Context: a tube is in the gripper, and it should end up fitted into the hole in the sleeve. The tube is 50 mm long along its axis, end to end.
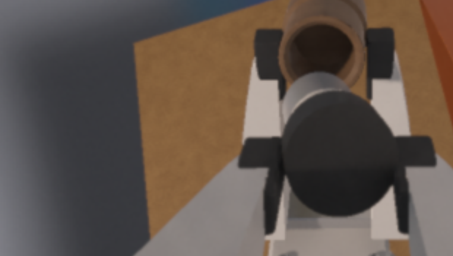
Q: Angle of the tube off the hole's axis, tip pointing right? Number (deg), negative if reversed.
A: -7
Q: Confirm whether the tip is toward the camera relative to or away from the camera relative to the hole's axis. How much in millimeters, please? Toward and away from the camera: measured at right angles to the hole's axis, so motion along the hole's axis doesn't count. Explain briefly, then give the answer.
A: Tip at (318, 107), hole at (321, 57)
Gap along the axis ≈ 21.5 mm
Pushed straight in, it lands at (321, 79)
Its miss has a component of 21.3 px away from the camera
Scale that way ≈ 3.06 px/mm
Offset = 21.3 / 3.06 = 7.0 mm
Final answer: Away, 7.0 mm
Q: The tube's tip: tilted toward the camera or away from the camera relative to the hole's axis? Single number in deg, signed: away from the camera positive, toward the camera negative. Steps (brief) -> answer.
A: Tip at (318, 107)
30 mm back along its center line: (331, 135)
If it were straight, that would be at (312, 158)
The difference has a component of 23.4 px toward the camera
At about 3.89 px/mm, that's 23.4 / 3.89 = 6.0 mm
Its tail end leans asin(6.0 / 30) = 12° that way, so its tip points away from the camera
Final answer: 12
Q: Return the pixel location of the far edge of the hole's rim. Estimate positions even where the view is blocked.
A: (318, 89)
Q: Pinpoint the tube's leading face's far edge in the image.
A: (315, 139)
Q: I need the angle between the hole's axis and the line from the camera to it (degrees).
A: 20°
